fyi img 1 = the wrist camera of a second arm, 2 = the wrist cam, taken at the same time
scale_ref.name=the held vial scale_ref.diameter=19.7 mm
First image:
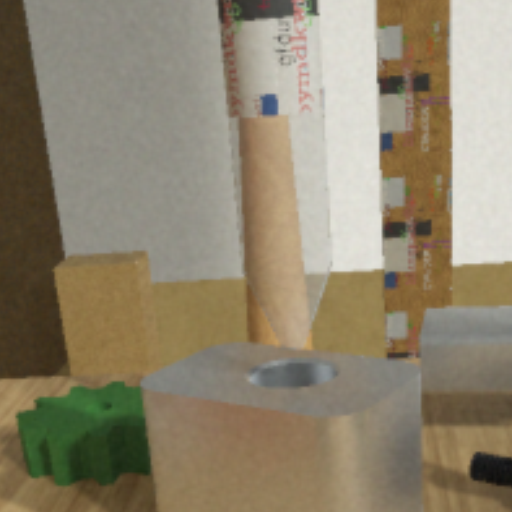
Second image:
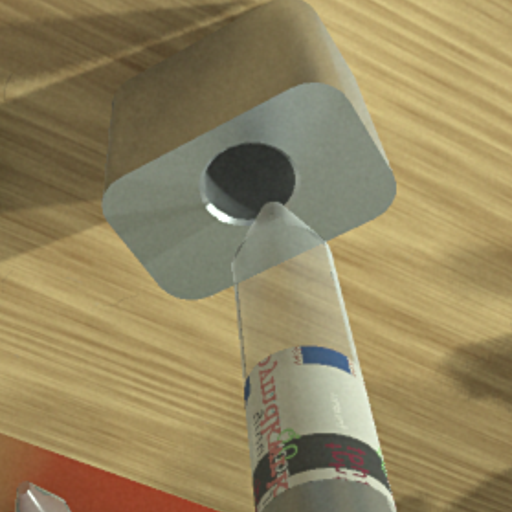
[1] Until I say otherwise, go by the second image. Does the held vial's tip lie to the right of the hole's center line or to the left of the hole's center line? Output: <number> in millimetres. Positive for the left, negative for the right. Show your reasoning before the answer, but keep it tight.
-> Tip at (273, 211), hole at (249, 185)
Gap along the axis ≈ 7.5 mm
Pushed straight in, it lands at (269, 190)
Its miss has a component of 18.5 px to the right
Scale that way ≈ 4.56 px/mm
Offset = 18.5 / 4.56 = 4.1 mm
So: -4.1

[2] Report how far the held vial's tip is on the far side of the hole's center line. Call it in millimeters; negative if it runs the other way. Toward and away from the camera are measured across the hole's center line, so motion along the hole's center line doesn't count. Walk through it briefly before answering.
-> The second image: tip at (273, 211), hole at (249, 185)
The first image: tip at (293, 346), hole at (293, 372)
Let g be the gap along the axis, d the offset away from the second image's camera, and s the offset to the right in the second image
s ≈ 4.1 mm
In the second image it looks 6.1 mm out along the axis: 0.57 g + 0.82 d - 0.01 s = 6.1
In the first image it looks 5.7 mm out along the axis: 0.95 g - 0.17 d - 0.25 s = 5.7
Solving: g = 7.5 mm, d = 2.3 mm
So: 2.3

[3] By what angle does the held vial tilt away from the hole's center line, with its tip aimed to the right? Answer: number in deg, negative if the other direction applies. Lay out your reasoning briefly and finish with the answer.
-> Tip at (273, 211)
50 mm back along its center line: (304, 393)
If it were straight, that would be at (305, 393)
The difference has a component of 1.3 px to the left
At about 6.12 px/mm, that's 1.3 / 6.12 = 0.2 mm
Its rear end leans asin(0.2 / 50) = 0° that way
So: 0
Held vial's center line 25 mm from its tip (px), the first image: (284, 233)
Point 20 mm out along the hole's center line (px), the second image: (258, 242)
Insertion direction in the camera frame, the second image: [-0.01, -0.48, 0.88]
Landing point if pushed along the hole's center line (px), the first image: (295, 378)

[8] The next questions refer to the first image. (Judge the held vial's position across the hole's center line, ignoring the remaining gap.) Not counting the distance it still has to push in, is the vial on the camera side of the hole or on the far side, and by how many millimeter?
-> On the camera side, 4.6 mm.
